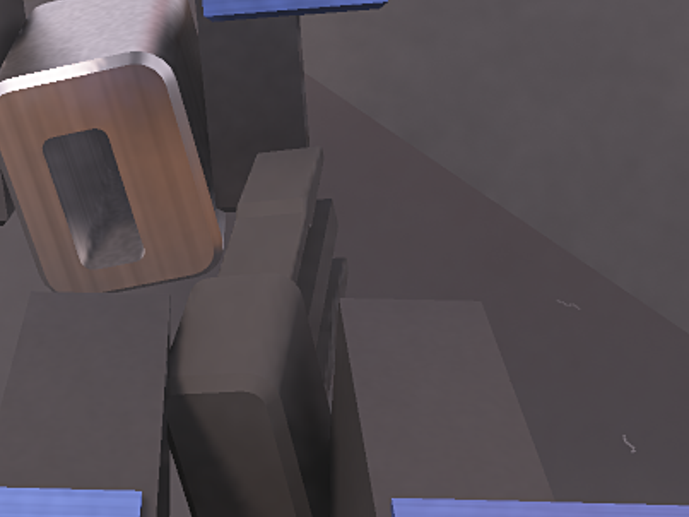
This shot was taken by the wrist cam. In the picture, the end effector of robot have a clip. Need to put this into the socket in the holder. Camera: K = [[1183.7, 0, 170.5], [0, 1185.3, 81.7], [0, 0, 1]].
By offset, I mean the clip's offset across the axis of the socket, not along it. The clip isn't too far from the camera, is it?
No, it isn't.
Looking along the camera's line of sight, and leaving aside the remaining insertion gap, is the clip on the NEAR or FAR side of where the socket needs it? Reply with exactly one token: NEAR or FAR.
NEAR
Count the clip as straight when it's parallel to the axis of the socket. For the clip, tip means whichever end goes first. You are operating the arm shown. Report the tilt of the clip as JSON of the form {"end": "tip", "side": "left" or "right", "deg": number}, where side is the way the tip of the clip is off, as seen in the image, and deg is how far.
{"end": "tip", "side": "right", "deg": 9}
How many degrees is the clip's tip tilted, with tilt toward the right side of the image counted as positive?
9°
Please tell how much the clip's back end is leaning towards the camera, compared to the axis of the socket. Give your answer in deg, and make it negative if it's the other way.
-4
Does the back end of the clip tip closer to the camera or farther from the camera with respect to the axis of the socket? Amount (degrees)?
4° farther
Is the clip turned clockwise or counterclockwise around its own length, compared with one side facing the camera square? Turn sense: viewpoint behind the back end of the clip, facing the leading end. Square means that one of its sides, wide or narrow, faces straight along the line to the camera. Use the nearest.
Counterclockwise
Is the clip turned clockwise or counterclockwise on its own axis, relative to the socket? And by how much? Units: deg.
1° clockwise
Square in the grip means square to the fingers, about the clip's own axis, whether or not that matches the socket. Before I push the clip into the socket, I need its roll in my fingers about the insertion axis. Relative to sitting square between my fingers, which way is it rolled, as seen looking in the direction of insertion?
Counterclockwise
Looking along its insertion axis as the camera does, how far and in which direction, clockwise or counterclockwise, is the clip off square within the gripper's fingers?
It's 15° counterclockwise off square in the fingers.
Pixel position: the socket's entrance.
(94, 201)
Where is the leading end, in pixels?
(303, 212)
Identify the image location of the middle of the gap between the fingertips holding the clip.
(250, 399)
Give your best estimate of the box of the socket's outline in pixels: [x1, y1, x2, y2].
[38, 126, 147, 272]
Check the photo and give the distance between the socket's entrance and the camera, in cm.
14.9 cm
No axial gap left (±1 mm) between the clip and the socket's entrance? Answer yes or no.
No
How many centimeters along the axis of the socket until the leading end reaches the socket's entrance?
1.1 cm
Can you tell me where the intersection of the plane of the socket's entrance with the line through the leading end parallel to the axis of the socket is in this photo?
(300, 168)
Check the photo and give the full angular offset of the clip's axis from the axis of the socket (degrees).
9
